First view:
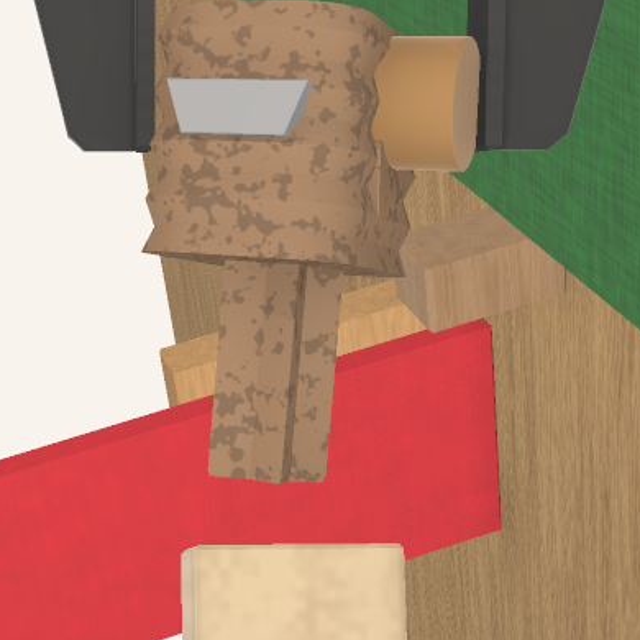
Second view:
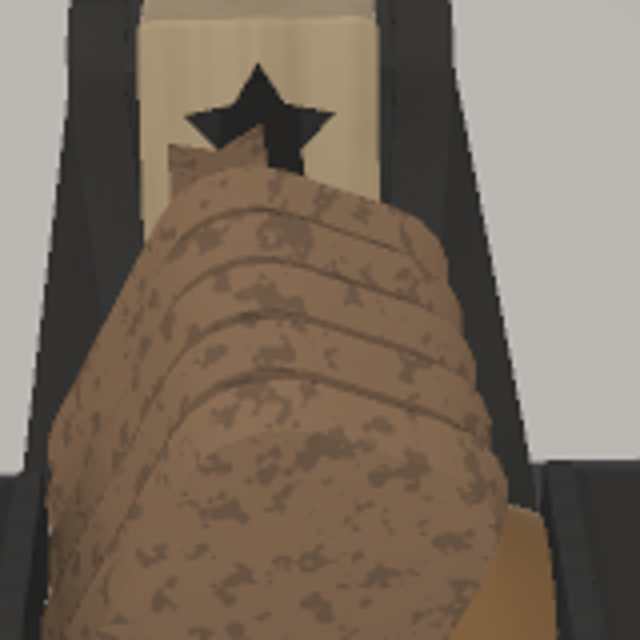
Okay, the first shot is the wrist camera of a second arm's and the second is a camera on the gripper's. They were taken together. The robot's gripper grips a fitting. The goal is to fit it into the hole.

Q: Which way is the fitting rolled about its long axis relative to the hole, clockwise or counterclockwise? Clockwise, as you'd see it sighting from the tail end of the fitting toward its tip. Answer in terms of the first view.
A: Clockwise

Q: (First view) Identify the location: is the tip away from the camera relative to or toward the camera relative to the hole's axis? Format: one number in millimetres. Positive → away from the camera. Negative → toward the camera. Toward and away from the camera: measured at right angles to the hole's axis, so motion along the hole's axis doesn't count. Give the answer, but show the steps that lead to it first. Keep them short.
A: The first view: tip at (260, 476), hole at (286, 546)
The second view: tip at (227, 185), hole at (259, 137)
Let g be the gap along the axis, d the offset away from the first view's camera, and s the offset to the right in the first view
s ≈ -2.1 mm
In the first view it looks 6.2 mm out along the axis: 1.0 g - 0.03 d = 6.2
In the second view it looks 3.3 mm out along the axis: 0.4 g - 0.91 d + 0.08 s = 3.3
Solving: g = 6.2 mm, d = -1.1 mm
Answer: -1.1

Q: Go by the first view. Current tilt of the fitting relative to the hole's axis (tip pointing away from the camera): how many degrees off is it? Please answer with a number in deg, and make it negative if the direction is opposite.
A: 9

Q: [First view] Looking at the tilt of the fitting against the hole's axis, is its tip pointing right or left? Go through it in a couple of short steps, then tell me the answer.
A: Tip at (260, 476)
30 mm back along its center line: (289, 136)
If it were straight, that would be at (253, 147)
The difference has a component of 35.6 px right
At about 11.29 px/mm, that's 35.6 / 11.29 = 3.2 mm
Its tail end leans asin(3.2 / 30) = 6° that way, so its tip points left
Answer: Left

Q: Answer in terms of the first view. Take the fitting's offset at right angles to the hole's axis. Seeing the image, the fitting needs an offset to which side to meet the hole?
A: The right
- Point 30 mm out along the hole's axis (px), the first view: (278, 215)
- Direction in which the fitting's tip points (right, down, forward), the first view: [-0.08, 1.00, 0.05]
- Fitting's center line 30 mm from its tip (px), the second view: (261, 503)
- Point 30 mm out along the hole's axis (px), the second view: (255, 351)
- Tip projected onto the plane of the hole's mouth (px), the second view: (229, 148)
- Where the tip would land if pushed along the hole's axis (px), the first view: (262, 546)
